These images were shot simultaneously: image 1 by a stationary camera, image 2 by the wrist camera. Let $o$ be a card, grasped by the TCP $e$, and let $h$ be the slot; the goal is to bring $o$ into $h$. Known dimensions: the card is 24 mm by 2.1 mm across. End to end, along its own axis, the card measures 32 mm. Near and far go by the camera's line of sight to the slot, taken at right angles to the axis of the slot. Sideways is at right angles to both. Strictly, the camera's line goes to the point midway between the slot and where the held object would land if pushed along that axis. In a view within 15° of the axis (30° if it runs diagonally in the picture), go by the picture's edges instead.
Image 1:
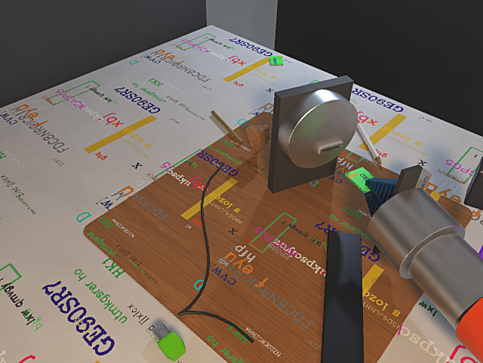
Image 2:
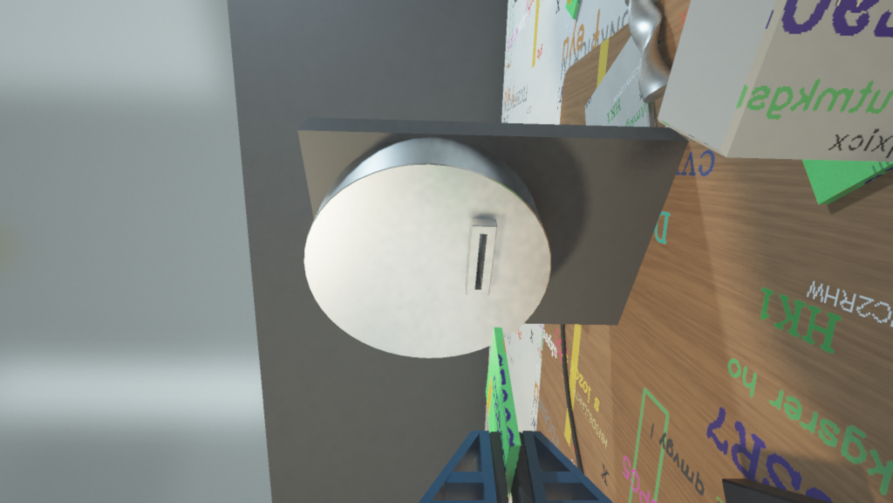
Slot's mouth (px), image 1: [331, 148]
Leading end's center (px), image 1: [353, 171]
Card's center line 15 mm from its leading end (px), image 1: [362, 179]
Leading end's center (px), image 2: [493, 360]
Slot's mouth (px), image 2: [480, 263]
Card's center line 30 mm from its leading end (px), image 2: [506, 472]
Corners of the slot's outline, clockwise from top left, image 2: [479, 233], [487, 233], [481, 289], [474, 289]
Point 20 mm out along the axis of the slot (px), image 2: [485, 302]
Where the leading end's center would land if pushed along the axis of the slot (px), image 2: [481, 263]
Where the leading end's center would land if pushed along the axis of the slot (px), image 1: [331, 148]
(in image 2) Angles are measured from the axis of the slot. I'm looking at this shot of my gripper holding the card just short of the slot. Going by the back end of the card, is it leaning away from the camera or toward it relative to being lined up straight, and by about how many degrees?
Toward the camera, 4°
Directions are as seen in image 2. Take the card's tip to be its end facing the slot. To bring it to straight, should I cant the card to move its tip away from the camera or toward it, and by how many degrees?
Tip toward the camera, 4°
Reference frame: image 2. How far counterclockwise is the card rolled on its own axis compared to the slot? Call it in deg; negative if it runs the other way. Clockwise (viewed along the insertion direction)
0
